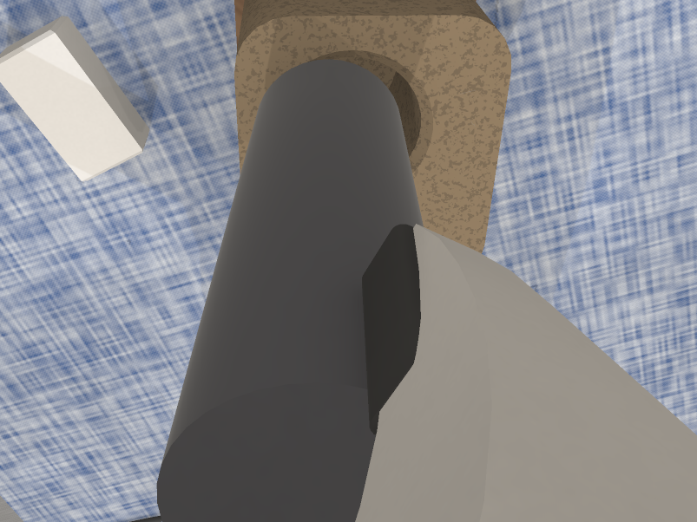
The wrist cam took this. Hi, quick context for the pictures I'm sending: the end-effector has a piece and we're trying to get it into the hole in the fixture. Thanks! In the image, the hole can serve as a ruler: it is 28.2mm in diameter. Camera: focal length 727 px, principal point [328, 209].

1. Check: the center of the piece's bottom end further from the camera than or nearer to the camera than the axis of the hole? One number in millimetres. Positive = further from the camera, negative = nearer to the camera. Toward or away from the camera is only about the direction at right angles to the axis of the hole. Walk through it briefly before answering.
Tip at [328, 130], hole at [350, 130]
Gap along the axis ≈ 6.5 mm
Pushed straight in, it lands at [326, 115]
Its miss has a component of 18.9 px nearer to the camera
Scale that way ≈ 4.76 px/mm
Offset = 18.9 / 4.76 = 4.0 mm
So: -4.0

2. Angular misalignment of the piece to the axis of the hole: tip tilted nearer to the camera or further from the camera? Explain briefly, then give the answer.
If it were straight, the piece would be seen about 26° from end-on
It's seen about 22° from end-on
Its rear end leans 26 - 22 = 4° nearer to the camera, so its tip points further from the camera
So: further

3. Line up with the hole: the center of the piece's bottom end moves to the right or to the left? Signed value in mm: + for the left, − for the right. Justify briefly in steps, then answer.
Tip at [328, 130], hole at [350, 130]
Gap along the axis ≈ 6.5 mm
Pushed straight in, it lands at [326, 115]
Its miss has a component of 20.9 px to the left
Scale that way ≈ 5.25 px/mm
Offset = 20.9 / 5.25 = 4.0 mm
So: -4.0

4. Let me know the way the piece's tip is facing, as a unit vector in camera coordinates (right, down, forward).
[0.01, -0.47, 0.88]

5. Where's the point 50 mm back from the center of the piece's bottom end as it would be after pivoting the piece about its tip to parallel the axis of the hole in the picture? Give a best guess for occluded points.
[350, 307]

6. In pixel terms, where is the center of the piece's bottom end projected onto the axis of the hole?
[352, 146]
